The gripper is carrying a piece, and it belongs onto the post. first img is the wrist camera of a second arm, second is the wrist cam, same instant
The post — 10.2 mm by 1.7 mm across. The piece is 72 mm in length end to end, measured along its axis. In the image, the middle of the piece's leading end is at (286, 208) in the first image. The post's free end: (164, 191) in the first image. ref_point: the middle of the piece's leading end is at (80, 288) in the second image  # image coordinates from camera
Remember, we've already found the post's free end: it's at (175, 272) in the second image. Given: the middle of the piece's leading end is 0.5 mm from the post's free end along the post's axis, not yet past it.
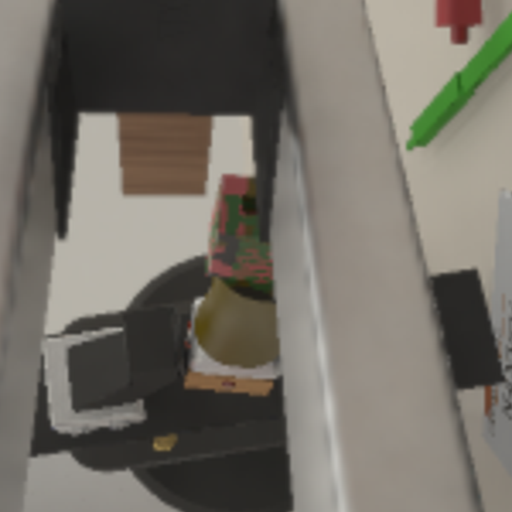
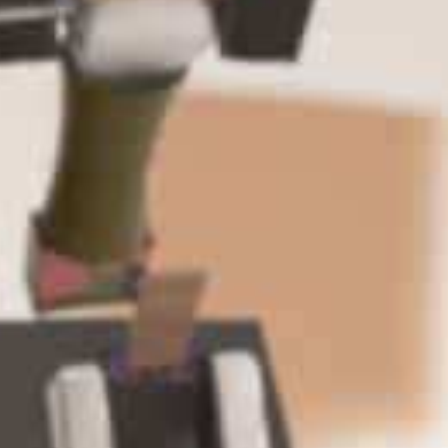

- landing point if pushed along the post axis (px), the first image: (286, 207)
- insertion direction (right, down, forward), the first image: [0.01, -0.47, -0.88]
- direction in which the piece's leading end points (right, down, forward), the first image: [0.06, -0.47, -0.88]
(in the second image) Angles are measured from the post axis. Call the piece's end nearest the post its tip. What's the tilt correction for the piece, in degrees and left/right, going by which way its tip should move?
2° right
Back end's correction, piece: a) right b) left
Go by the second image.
b
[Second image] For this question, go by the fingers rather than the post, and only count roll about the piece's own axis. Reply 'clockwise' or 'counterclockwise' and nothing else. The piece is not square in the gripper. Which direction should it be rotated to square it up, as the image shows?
clockwise
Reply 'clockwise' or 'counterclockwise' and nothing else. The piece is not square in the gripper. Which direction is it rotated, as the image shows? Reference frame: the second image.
counterclockwise
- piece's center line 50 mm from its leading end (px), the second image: (126, 49)
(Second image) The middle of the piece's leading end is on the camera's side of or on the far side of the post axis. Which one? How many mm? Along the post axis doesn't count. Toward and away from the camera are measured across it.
camera's side, 6 mm
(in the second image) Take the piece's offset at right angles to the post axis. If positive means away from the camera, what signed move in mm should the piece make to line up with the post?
+6 mm
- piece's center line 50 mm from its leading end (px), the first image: (240, 327)
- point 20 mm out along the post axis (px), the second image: (194, 192)
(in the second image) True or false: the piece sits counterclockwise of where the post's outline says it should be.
True.
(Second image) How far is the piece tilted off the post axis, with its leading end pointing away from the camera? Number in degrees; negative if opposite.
-1
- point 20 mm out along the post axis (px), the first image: (163, 249)
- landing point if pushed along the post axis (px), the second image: (80, 290)
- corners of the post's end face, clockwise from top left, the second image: (144, 272), (204, 268), (205, 273), (145, 277)
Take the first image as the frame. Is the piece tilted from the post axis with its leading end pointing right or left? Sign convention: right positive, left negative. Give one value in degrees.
+2
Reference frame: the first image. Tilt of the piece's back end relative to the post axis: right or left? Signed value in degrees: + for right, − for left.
-2
